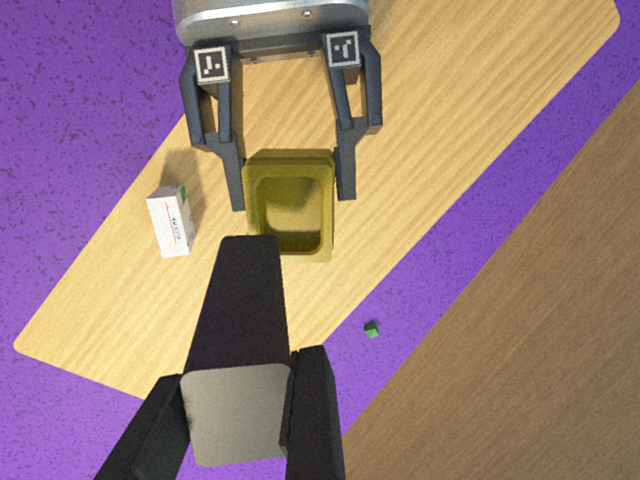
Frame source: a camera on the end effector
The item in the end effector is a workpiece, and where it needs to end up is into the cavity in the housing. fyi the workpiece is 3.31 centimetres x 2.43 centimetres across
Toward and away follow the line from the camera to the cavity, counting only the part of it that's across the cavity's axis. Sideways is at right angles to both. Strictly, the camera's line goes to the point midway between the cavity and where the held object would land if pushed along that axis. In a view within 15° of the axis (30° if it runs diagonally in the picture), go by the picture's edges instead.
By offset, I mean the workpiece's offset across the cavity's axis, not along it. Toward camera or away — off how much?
18.7 mm away from the camera.
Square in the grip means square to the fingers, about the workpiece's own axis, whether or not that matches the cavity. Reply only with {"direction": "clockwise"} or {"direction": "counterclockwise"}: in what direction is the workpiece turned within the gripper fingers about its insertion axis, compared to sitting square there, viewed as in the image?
{"direction": "clockwise"}
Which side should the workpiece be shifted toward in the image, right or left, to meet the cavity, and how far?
Right, 7.7 mm
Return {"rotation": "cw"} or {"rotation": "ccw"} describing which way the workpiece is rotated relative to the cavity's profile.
{"rotation": "cw"}
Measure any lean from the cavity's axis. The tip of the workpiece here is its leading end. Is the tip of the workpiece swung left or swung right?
It's swung left.
